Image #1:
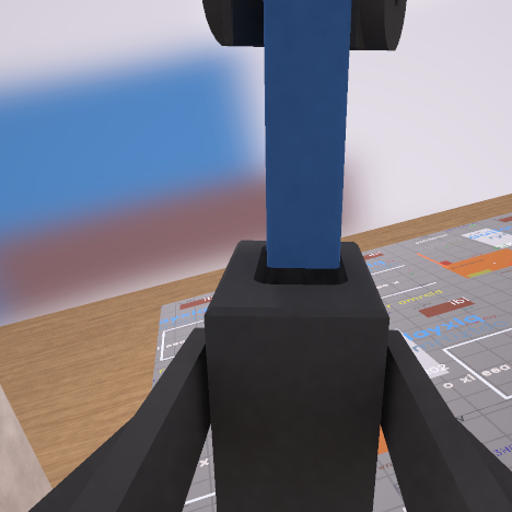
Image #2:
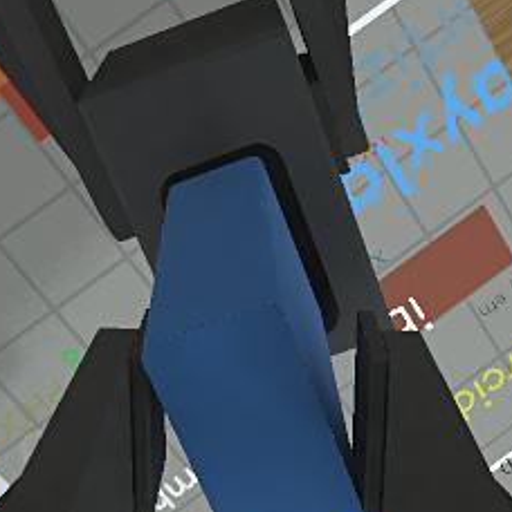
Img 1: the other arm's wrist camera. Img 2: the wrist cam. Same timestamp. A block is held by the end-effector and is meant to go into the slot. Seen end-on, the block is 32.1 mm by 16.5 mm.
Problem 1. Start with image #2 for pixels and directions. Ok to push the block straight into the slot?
Yes. It's lined up and straight, so guide it straight in.
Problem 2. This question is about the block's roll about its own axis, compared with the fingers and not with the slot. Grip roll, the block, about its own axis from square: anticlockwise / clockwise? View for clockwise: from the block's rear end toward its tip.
Anticlockwise
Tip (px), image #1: [302, 250]
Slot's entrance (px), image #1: [300, 261]
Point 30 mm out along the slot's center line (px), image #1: [302, 138]
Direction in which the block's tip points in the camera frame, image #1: [-0.02, 0.92, 0.40]
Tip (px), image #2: [247, 256]
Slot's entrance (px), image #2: [252, 256]
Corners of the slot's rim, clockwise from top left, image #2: [151, 181], [274, 135], [346, 327], [232, 367]
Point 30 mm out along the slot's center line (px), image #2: [258, 326]
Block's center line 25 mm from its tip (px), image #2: [250, 313]
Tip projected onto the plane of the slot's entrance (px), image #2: [246, 249]
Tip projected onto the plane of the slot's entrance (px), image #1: [302, 263]
